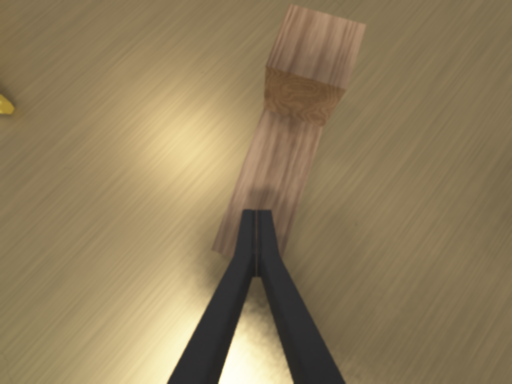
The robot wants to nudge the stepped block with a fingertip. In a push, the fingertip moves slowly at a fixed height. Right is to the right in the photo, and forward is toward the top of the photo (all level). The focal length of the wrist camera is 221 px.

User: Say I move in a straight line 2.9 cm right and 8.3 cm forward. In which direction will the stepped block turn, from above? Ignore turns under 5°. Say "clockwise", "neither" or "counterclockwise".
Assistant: neither
